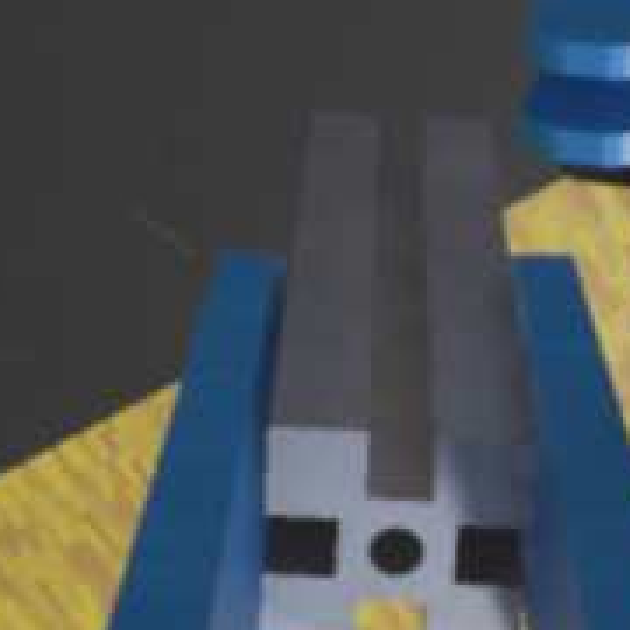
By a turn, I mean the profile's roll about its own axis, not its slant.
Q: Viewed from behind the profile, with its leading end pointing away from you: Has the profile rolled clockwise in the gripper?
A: yes

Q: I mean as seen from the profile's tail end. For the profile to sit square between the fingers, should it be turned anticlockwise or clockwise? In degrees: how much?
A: anticlockwise, 3.5 deg

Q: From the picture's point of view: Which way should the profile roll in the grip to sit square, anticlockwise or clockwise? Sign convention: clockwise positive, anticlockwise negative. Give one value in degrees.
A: -3.5
